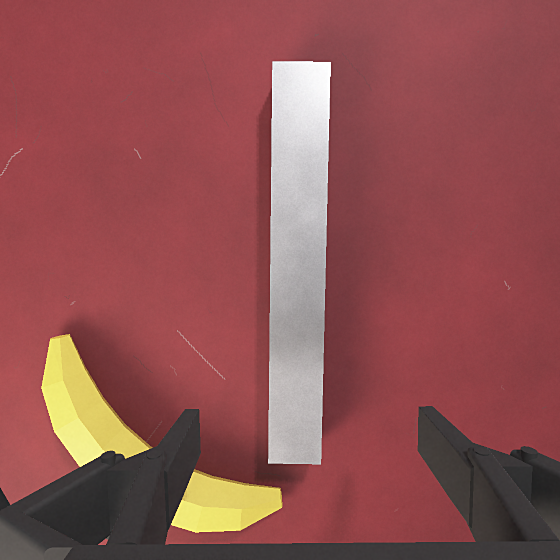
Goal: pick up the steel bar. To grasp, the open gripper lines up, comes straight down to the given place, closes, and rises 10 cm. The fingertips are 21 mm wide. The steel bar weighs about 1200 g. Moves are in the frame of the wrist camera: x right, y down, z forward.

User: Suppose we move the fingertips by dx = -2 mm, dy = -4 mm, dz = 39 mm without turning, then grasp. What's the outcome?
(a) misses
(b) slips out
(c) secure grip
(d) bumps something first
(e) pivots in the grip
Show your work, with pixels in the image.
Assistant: Open fingertips: [211, 393] and [385, 391]
Their height above the table: 27 mm
Way in: clear.
Between the pads: nothing. They close 3 mm short of it.
Answer: a

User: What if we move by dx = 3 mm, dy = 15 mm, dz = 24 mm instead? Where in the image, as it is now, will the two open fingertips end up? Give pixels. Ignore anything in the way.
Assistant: [216, 440] and [404, 438]

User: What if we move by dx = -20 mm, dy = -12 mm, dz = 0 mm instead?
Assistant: [153, 403] and [370, 400]

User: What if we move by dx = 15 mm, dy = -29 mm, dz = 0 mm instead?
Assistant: [234, 365] and [452, 362]

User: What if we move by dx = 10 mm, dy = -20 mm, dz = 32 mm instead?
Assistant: [233, 367] and [414, 365]

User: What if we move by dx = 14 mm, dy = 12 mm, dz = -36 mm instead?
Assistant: [218, 511] and [503, 509]

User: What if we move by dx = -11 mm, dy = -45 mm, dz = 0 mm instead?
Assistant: [174, 328] and [391, 325]

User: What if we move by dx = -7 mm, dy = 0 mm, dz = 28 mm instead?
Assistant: [198, 408] and [383, 406]
